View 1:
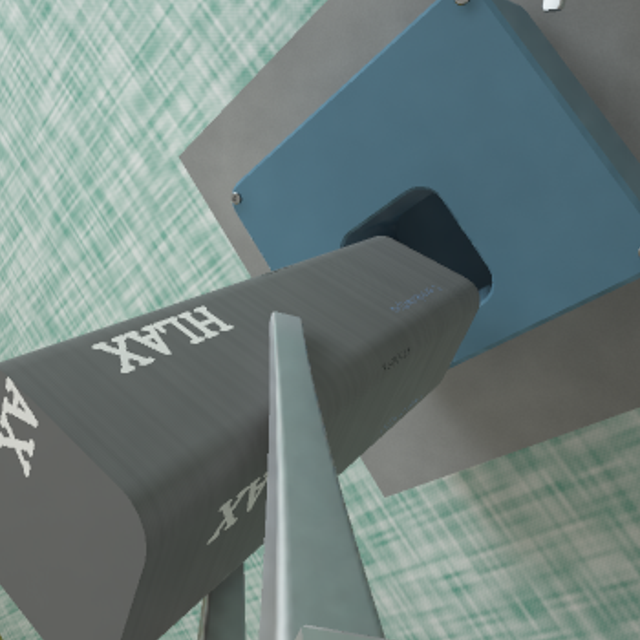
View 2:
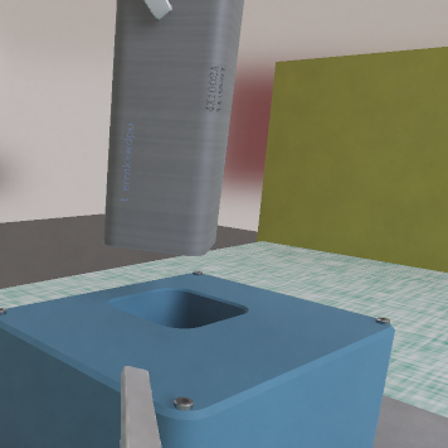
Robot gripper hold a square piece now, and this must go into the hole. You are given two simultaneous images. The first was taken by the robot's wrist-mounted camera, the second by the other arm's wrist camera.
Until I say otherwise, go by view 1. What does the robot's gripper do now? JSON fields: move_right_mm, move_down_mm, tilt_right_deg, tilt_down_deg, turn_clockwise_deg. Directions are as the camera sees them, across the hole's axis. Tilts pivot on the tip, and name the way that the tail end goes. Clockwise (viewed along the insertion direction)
{"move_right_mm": -6.9, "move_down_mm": -8.3, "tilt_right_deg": 2, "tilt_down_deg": 2, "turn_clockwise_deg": 31}
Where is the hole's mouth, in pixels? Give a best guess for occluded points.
(411, 266)
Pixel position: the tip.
(402, 312)
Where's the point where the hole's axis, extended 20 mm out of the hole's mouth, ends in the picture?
(388, 280)
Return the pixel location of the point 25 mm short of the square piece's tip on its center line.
(364, 334)
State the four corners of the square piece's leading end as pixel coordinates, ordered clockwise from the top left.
(371, 227), (488, 290), (432, 398), (329, 331)
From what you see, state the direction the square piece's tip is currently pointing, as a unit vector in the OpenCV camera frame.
[0.60, -0.17, 0.78]
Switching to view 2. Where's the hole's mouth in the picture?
(177, 305)
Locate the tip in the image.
(161, 241)
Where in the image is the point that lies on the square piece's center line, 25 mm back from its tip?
(167, 177)
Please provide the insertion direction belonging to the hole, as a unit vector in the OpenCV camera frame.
[-0.03, 0.96, 0.29]
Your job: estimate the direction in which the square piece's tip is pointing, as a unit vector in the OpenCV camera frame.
[-0.06, 0.95, 0.31]
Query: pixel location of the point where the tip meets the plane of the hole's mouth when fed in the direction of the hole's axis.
(158, 299)
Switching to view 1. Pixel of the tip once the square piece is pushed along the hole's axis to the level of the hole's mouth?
(429, 293)
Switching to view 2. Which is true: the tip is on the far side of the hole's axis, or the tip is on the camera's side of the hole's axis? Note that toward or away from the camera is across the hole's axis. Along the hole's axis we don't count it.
far side
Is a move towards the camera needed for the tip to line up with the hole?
yes
